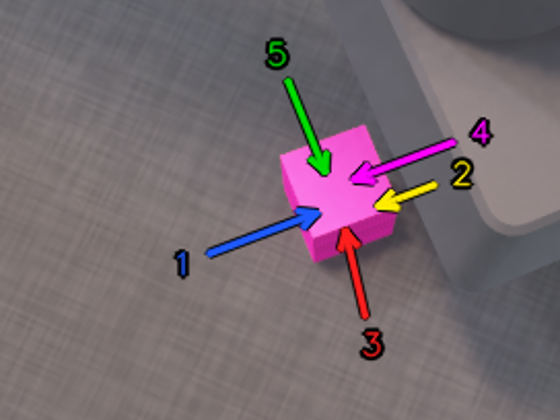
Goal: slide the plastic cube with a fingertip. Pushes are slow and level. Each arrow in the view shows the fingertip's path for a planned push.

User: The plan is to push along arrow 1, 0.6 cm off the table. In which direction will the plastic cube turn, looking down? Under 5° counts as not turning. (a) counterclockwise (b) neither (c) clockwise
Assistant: b
